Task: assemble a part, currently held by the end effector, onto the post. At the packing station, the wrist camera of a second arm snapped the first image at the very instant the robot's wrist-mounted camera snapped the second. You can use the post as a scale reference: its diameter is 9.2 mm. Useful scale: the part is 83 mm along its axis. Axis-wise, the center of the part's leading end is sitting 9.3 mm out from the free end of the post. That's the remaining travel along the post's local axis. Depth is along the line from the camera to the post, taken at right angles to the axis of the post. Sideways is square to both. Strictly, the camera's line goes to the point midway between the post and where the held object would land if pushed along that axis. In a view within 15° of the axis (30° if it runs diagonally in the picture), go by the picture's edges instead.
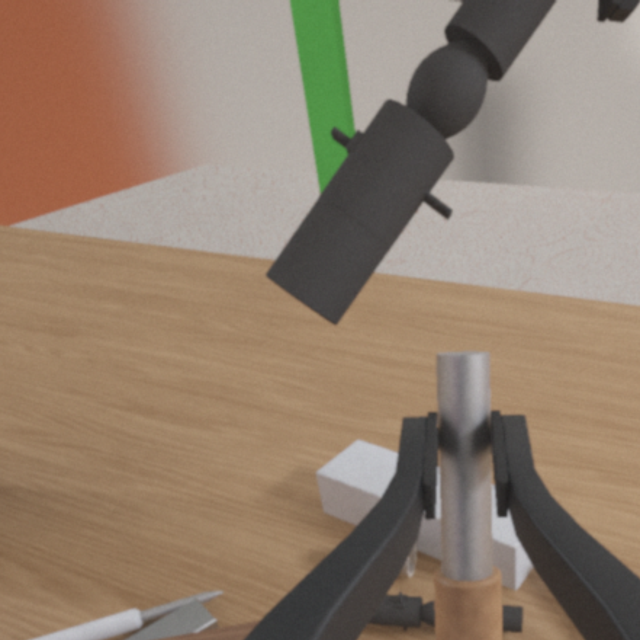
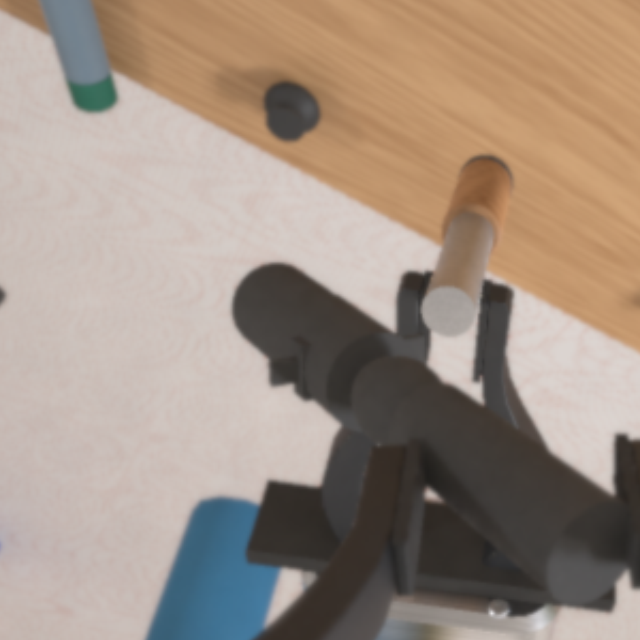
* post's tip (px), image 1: [462, 353]
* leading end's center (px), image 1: [301, 301]
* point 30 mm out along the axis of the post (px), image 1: [458, 167]
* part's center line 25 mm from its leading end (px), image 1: [386, 179]
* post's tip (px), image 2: [448, 312]
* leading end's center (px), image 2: [273, 305]
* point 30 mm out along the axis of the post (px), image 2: [424, 394]
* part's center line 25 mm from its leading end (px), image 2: [342, 358]
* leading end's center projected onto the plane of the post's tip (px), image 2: [288, 283]
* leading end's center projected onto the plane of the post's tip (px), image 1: [304, 356]

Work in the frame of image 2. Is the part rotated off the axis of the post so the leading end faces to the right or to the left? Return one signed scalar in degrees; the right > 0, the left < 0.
-32

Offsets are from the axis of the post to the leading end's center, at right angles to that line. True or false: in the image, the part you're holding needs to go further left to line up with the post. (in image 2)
False

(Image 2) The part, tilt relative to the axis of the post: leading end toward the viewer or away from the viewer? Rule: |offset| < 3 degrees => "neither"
away

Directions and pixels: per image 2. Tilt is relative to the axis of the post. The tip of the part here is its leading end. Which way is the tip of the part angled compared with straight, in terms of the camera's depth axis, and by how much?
Away from the camera, 21°

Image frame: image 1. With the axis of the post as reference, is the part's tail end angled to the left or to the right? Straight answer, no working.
right

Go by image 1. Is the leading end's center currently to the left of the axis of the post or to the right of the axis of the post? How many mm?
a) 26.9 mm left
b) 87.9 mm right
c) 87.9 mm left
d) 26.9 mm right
a

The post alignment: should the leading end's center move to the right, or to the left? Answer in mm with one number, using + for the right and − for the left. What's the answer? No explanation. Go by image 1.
26.9
